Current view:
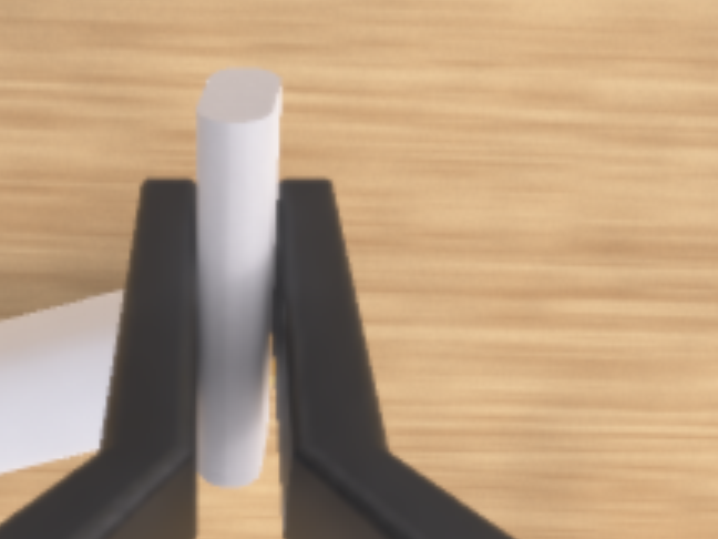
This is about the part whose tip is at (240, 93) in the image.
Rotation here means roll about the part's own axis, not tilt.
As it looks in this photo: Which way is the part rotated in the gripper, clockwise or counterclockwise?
Clockwise
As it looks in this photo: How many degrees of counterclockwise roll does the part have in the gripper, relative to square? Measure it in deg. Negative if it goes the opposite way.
-8.8
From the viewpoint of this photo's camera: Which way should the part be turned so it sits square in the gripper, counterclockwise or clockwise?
Counterclockwise
